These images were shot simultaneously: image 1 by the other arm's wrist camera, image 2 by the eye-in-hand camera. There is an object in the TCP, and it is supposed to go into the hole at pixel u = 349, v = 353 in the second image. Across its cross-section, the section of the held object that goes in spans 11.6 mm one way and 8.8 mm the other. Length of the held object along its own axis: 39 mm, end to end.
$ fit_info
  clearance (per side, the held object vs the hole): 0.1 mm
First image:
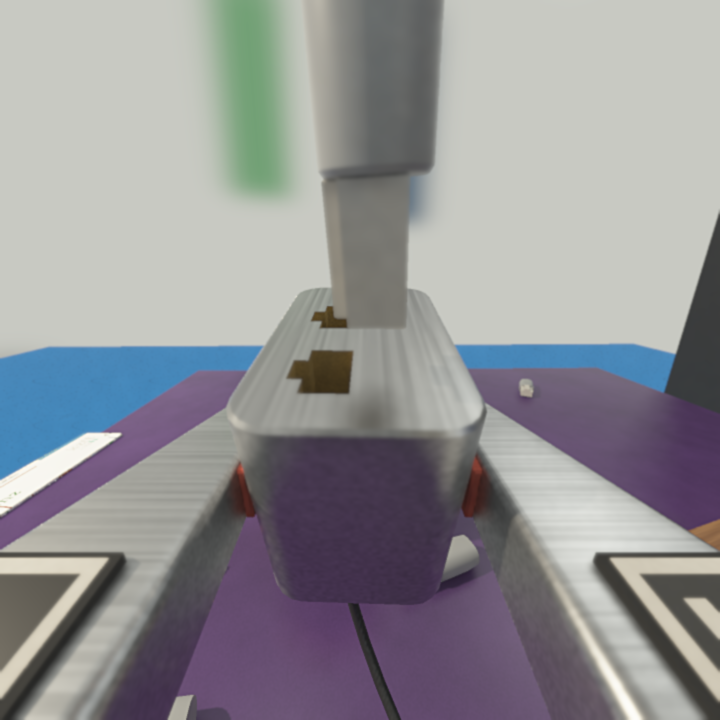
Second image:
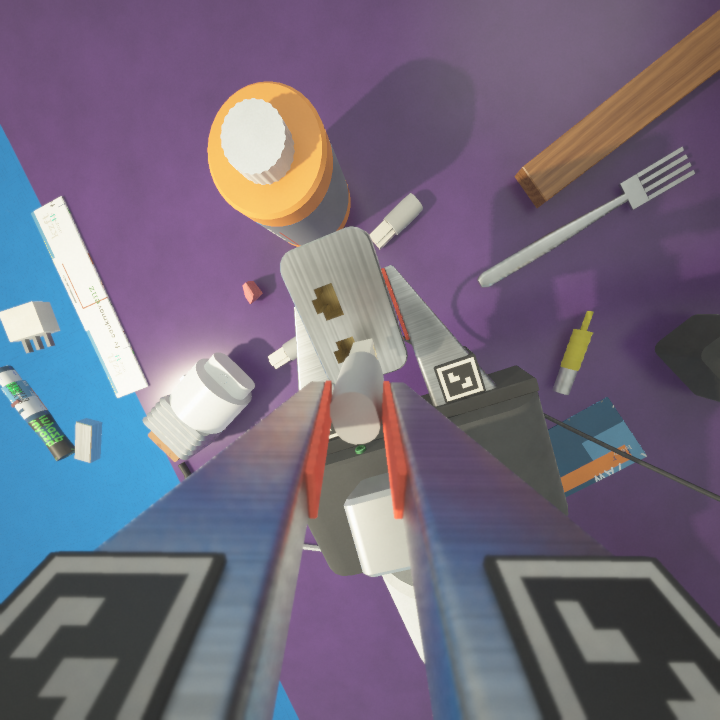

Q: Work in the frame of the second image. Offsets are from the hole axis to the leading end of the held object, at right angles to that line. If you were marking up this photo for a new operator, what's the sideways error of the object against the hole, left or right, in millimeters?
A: Right, 6.3 mm
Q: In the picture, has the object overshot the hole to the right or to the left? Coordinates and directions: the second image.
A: It has overshot to the right.
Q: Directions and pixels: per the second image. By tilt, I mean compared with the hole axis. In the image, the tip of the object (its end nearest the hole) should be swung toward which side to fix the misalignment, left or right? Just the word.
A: left
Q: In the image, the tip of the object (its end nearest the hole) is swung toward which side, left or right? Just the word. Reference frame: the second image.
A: right
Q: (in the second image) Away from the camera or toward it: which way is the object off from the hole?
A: toward
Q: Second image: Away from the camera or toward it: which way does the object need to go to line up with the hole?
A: away
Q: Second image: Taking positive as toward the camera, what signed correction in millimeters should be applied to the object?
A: -3.4 mm
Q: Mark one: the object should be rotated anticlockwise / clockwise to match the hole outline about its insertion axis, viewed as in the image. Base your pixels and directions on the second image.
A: anticlockwise
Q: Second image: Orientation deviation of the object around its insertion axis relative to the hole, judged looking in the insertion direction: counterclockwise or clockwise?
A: clockwise
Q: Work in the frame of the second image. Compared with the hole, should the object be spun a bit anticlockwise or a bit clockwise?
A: anticlockwise
